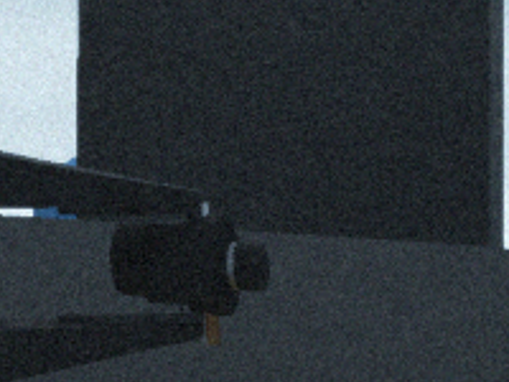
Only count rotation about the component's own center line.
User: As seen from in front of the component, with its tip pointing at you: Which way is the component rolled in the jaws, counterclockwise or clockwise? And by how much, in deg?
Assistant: 4° counterclockwise
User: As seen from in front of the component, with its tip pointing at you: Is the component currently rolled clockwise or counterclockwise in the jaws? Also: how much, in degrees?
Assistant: 4° counterclockwise
